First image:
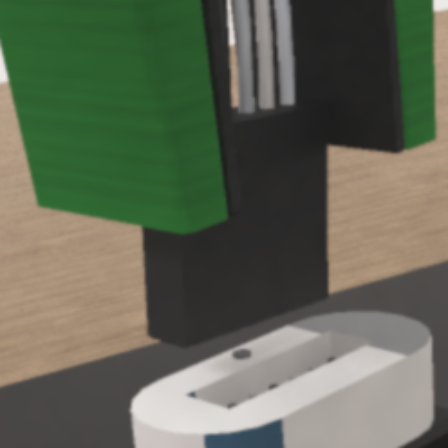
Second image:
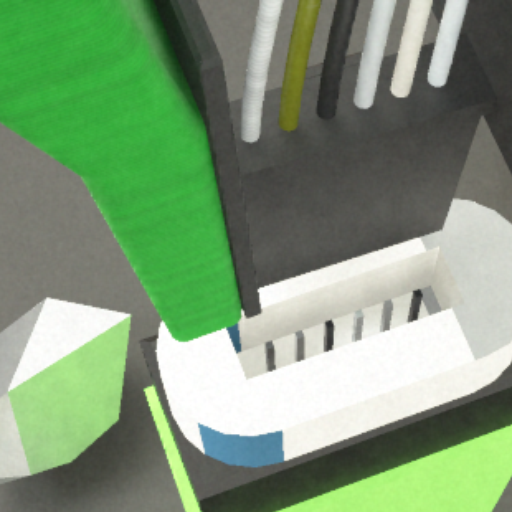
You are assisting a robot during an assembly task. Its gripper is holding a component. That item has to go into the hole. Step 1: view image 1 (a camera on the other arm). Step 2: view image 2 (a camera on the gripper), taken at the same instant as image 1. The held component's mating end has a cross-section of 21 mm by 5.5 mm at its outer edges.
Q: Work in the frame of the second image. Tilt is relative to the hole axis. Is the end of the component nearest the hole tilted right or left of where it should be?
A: left
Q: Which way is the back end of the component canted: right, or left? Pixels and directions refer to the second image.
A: It's canted right.
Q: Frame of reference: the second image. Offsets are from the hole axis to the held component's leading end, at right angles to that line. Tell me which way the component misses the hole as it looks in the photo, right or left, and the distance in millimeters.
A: Left, 2 millimeters
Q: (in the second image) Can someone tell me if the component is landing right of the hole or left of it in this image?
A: It's landing left of it.
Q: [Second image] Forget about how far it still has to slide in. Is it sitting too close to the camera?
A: No
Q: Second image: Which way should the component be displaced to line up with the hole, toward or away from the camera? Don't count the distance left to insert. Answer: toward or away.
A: toward
